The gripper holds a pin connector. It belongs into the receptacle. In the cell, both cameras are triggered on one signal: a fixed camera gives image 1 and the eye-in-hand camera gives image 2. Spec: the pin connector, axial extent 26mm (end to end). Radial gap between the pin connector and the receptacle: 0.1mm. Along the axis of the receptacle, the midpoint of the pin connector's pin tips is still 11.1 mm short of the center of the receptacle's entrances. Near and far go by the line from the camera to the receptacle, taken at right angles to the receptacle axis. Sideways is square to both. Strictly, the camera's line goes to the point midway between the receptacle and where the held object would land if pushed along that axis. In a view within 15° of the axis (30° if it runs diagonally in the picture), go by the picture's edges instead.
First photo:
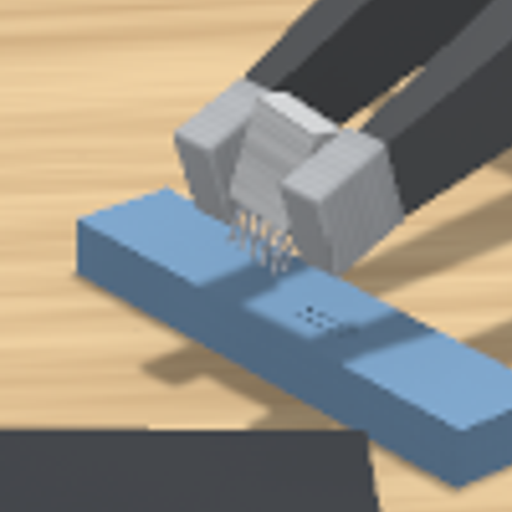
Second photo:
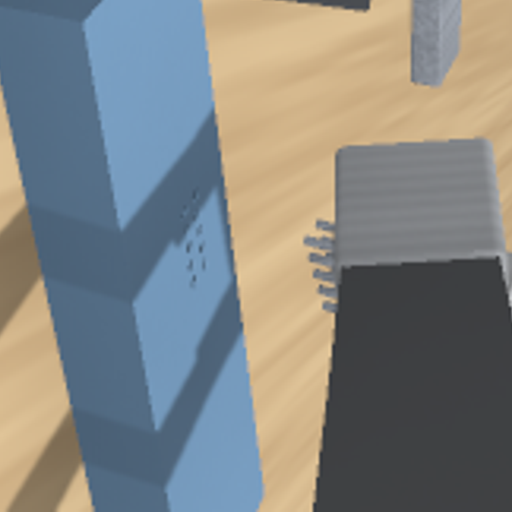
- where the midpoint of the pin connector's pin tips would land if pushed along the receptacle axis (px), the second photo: (232, 243)
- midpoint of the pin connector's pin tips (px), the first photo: (257, 255)
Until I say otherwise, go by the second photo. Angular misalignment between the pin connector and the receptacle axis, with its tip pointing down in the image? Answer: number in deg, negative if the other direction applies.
-2
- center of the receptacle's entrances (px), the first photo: (325, 322)
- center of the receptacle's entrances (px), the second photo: (194, 239)
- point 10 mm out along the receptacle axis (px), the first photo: (328, 267)
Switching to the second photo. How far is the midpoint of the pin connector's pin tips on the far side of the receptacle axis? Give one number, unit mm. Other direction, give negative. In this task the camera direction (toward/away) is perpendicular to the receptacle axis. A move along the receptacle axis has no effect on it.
11.4
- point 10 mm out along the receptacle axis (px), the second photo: (278, 259)
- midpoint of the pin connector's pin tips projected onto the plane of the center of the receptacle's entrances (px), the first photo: (254, 316)
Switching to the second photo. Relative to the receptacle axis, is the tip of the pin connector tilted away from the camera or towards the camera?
away
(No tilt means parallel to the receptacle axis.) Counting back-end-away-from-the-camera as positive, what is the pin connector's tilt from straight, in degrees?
-12 degrees
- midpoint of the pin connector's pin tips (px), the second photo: (321, 264)
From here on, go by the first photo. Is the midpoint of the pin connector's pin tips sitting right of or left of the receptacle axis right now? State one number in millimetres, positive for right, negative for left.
-11.4
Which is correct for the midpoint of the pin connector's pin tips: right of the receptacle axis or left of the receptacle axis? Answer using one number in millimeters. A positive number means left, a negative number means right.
11.4
